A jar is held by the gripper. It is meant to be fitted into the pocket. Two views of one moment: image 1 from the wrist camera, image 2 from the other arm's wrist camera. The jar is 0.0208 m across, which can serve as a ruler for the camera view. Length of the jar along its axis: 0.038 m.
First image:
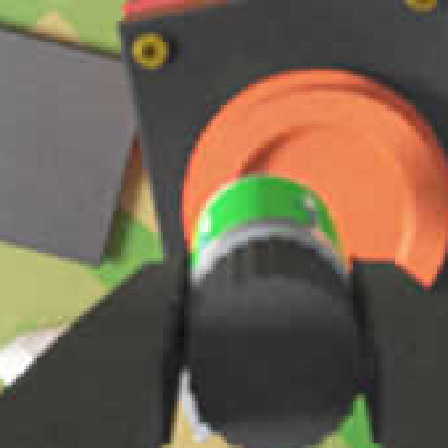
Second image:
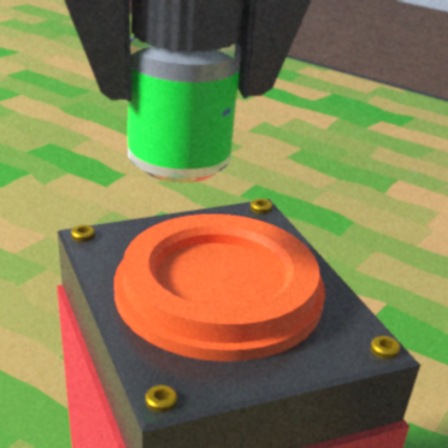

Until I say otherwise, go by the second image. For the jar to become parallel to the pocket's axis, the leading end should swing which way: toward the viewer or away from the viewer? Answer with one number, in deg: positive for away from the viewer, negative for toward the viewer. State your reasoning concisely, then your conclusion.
Leading end at [179, 163]
30 mm back along its center line: [186, 9]
If it were straight, that would be at [183, 9]
The difference has a component of 0.3 px away from the viewer
At about 1.56 px/mm, that's 0.3 / 1.56 = 0.2 mm
Its tail end leans asin(0.2 / 30) = 0° that way
So: 0

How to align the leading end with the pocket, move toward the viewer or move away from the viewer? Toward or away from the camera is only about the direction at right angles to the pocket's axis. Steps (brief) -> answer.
The second image: leading end at [179, 163], pocket at [221, 263]
The first image: leading end at [267, 238], pocket at [321, 217]
Let g be the gap along the axis, d the offset away from the second image's camera, and s the offset to the right in the second image
s ≈ -10.1 mm
In the second image it looks 19.6 mm out along the axis: 0.83 g + 0.55 d + 0.02 s = 19.6
In the first image it looks 1.5 mm out along the axis: 0.34 g - 0.88 d + 0.34 s = 1.5
Solving: g = 22.0 mm, d = 2.9 mm
So: toward

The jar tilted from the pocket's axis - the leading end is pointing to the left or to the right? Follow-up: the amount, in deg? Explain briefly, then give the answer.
Leading end at [179, 163]
30 mm back along its center line: [186, 9]
If it were straight, that would be at [183, 9]
The difference has a component of 2.9 px to the right
At about 5.59 px/mm, that's 2.9 / 5.59 = 0.5 mm
Its tail end leans asin(0.5 / 30) = 1° that way, so its leading end points to the left
So: left, 1 deg
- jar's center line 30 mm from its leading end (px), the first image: [273, 333]
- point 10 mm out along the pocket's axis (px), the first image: [325, 239]
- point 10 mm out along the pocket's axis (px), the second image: [224, 223]
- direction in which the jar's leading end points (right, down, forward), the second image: [-0.06, 0.78, 0.62]
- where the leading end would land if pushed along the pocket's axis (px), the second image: [176, 253]
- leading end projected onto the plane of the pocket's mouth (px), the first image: [266, 190]

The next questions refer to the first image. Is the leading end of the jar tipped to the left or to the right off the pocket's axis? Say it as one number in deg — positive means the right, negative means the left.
-1
